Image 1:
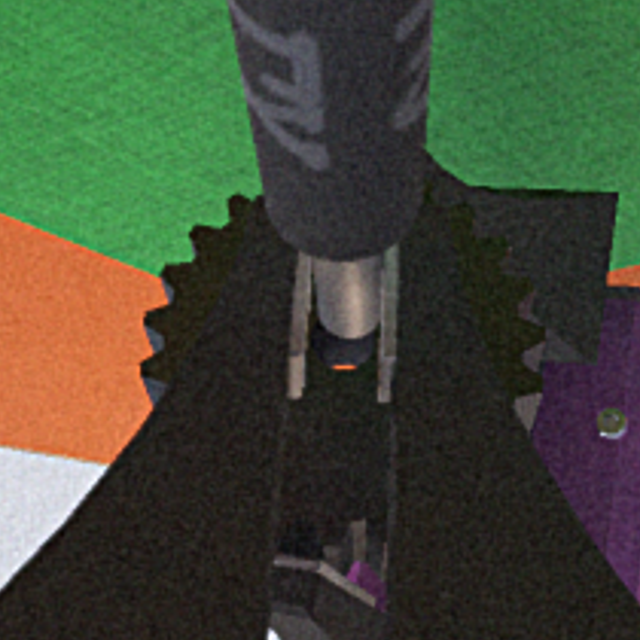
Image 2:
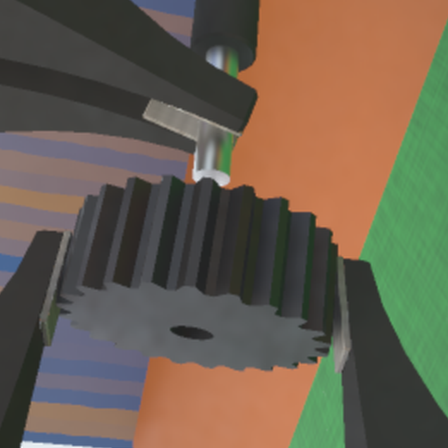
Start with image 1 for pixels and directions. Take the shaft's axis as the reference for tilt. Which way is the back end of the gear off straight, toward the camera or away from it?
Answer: Toward the camera, by 4°.

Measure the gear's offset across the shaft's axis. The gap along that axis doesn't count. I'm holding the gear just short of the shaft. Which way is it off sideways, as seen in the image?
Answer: Left.

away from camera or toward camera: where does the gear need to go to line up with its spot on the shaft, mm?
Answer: toward camera, 0.6 mm

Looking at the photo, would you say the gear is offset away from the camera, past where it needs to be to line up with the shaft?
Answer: Yes
